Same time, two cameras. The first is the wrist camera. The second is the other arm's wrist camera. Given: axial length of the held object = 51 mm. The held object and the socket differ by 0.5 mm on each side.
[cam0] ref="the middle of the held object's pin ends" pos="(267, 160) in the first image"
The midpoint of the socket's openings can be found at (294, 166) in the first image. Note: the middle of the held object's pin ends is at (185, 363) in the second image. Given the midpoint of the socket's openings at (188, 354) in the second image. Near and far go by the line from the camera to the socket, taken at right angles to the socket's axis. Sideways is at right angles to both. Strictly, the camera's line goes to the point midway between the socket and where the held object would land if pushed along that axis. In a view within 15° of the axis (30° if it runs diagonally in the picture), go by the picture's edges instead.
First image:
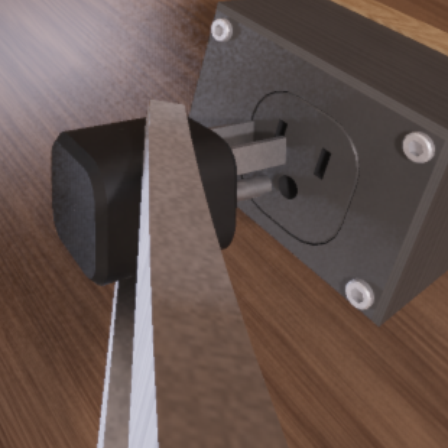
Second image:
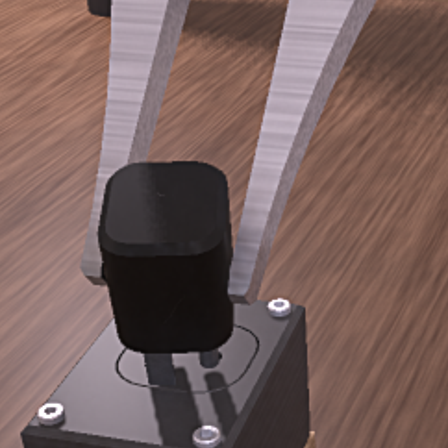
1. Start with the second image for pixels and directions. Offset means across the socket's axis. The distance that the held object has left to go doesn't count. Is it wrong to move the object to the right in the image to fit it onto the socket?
No

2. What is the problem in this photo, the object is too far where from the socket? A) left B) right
A

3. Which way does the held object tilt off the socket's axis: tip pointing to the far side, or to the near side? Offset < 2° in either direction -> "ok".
far side

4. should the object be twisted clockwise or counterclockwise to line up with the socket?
clockwise

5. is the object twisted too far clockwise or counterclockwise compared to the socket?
counterclockwise

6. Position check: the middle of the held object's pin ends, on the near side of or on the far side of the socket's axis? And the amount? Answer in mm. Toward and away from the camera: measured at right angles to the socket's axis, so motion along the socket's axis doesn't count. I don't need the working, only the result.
near side, 7 mm

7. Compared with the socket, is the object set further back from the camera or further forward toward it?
Further forward
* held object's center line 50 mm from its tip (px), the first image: (73, 205)
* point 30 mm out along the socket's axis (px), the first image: (207, 203)
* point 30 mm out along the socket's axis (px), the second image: (175, 246)
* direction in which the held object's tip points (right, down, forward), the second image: [0.01, 0.67, 0.75]
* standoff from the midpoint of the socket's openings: 2 mm
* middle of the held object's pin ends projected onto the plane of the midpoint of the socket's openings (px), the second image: (186, 369)
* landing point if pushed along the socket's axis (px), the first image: (272, 158)
